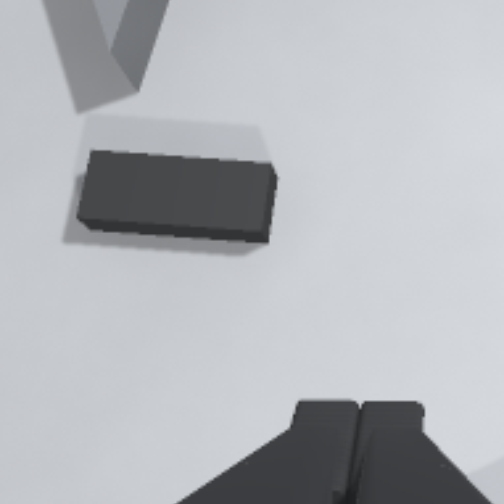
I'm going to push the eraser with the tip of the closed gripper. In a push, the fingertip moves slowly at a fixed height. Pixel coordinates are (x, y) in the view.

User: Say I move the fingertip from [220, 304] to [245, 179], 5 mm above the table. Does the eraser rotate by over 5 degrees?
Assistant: Yes

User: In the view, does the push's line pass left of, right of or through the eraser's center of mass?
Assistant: Right of it

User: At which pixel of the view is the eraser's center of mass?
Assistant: [180, 197]
